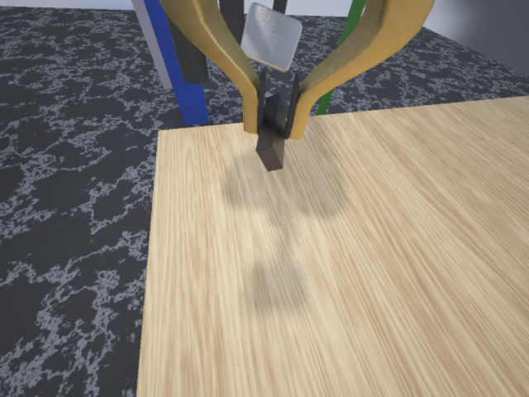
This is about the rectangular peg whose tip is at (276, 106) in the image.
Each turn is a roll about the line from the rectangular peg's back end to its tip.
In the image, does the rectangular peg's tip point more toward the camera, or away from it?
Away
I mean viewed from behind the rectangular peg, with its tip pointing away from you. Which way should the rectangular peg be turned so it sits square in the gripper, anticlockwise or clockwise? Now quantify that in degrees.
Clockwise, 27 deg
